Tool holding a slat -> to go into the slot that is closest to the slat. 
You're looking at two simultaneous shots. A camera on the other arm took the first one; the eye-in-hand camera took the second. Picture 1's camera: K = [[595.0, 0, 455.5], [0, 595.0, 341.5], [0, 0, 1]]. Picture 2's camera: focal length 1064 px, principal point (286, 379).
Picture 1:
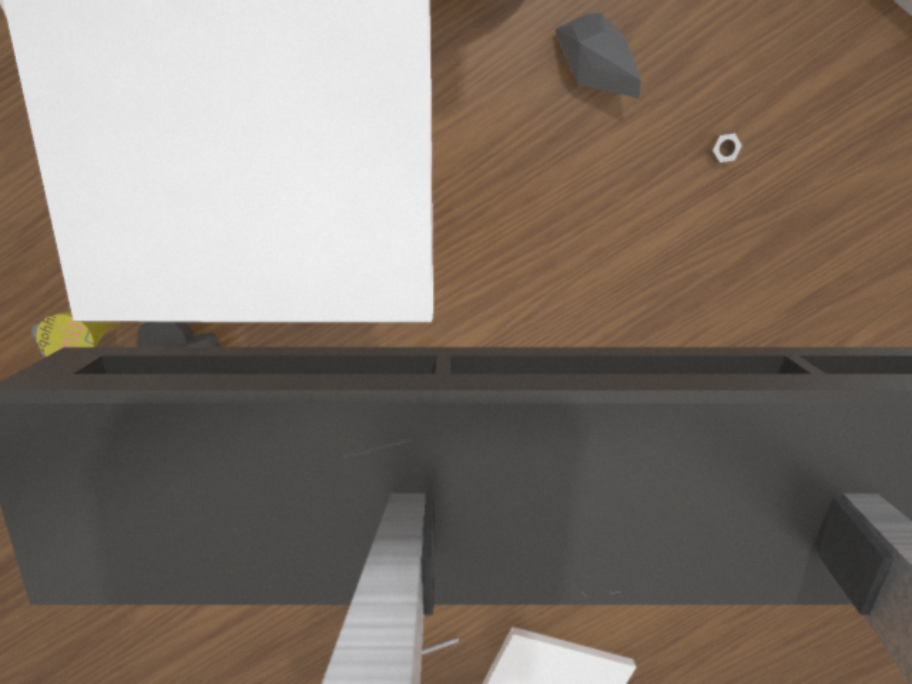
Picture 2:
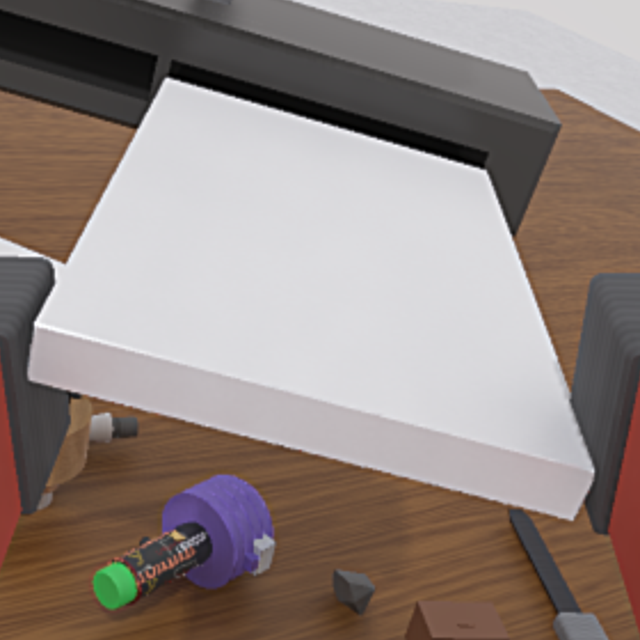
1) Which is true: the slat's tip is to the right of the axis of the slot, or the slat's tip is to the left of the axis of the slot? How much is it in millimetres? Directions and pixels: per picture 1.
Right, 0.5 mm
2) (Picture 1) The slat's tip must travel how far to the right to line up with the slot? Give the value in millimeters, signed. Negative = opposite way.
-0.5
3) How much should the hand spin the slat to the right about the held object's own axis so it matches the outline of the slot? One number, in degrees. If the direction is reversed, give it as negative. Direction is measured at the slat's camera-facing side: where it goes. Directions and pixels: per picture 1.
0
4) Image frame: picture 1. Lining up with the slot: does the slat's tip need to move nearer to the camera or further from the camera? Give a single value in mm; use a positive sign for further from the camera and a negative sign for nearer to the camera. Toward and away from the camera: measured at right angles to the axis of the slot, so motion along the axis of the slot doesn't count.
0.2
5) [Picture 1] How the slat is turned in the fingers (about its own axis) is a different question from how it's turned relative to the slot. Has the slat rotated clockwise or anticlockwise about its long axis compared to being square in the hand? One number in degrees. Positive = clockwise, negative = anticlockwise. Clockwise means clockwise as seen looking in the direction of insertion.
15
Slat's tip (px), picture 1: (259, 316)
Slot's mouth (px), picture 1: (261, 364)
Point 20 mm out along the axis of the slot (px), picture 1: (248, 248)
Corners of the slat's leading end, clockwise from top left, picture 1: (73, 321), (97, 310), (433, 311), (431, 322)
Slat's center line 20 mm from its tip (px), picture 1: (245, 192)
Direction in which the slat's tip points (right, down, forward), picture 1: [0.00, 0.94, 0.33]
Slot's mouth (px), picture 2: (326, 129)
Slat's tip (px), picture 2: (323, 142)
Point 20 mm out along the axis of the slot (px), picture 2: (325, 165)
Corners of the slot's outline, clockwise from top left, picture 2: (171, 59), (489, 152), (473, 195), (161, 105)
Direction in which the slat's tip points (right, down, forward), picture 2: [0.04, -0.50, 0.87]
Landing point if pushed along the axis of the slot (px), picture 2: (323, 128)
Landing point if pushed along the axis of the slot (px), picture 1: (264, 364)
